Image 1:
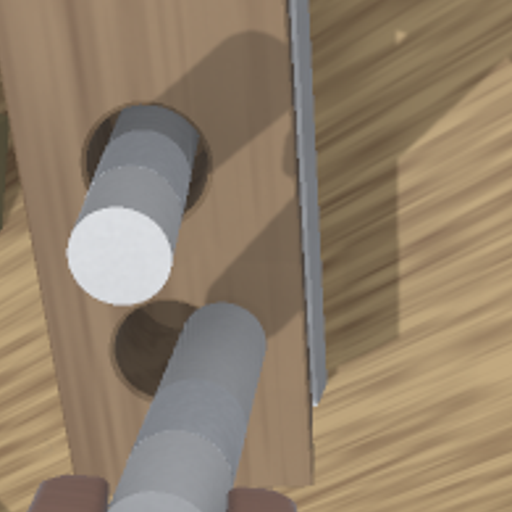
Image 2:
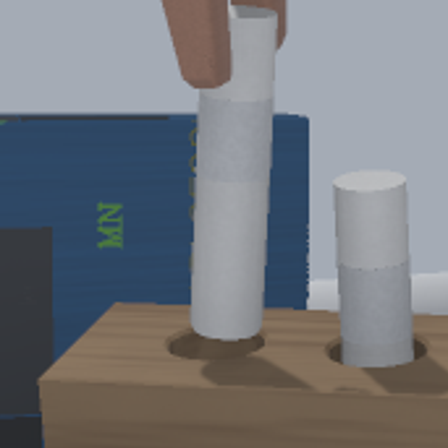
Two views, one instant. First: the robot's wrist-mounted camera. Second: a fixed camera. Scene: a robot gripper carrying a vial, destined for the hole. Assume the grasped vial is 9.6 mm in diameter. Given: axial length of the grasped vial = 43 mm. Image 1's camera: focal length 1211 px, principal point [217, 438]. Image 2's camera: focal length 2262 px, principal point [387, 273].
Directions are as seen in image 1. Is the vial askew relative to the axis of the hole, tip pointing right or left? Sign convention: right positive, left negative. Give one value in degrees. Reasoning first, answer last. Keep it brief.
Tip at [224, 339]
30 mm back along its center line: [182, 467]
If it were straight, that would be at [207, 493]
The difference has a component of 28.9 px left
At about 11.03 px/mm, that's 28.9 / 11.03 = 2.6 mm
Its tail end leans asin(2.6 / 30) = 5° that way, so its tip points right
Answer: 5

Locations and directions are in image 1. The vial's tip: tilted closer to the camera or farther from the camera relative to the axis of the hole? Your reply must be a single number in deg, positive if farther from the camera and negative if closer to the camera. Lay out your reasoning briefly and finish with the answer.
If it were straight, the vial would be seen about 28° from end-on
It's seen about 24° from end-on
Its tail end leans 28 - 24 = 4° closer to the camera, so its tip points farther from the camera
Answer: 4

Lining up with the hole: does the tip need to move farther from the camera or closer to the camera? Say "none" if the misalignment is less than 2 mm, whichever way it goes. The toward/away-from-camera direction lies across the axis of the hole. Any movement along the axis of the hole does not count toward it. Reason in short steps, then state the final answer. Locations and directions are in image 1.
Image 1: tip at [224, 339], hole at [169, 353]
Image 2: tip at [225, 329], hole at [216, 341]
Let g be the gap along the axis, d the offset away from image 1's camera, and s the offset to the right in image 1
s ≈ 6.0 mm
In image 1 it looks -2.7 mm out along the axis: 0.48 g + 0.88 d - 0.04 s = -2.7
In image 2 it looks 1.5 mm out along the axis: 0.94 g + 0.18 d - 0.3 s = 1.5
Solving: g = 4.5 mm, d = -5.3 mm
Answer: Farther

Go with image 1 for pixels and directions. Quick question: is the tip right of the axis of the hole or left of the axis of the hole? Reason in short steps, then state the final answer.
Tip at [224, 339], hole at [169, 353]
Gap along the axis ≈ 4.5 mm
Pushed straight in, it lands at [226, 321]
Its miss has a component of 51.3 px right
Scale that way ≈ 8.61 px/mm
Offset = 51.3 / 8.61 = 6.0 mm
Answer: Right
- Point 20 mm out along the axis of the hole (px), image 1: [152, 445]
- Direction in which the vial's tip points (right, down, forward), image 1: [0.13, -0.45, 0.88]
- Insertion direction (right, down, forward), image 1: [0.06, -0.53, 0.84]
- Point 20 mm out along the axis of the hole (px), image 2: [206, 201]
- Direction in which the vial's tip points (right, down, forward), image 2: [-0.06, 0.96, 0.28]
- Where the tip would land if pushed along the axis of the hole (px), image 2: [228, 360]
